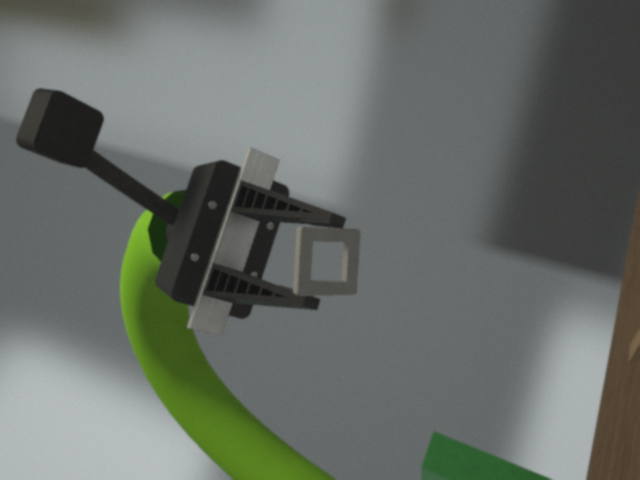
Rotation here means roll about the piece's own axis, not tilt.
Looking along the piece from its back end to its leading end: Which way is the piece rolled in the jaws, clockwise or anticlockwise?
clockwise
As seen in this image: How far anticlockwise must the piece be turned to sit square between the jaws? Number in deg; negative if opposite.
-17
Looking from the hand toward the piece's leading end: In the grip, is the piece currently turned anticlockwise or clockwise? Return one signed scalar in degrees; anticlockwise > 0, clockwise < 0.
-17
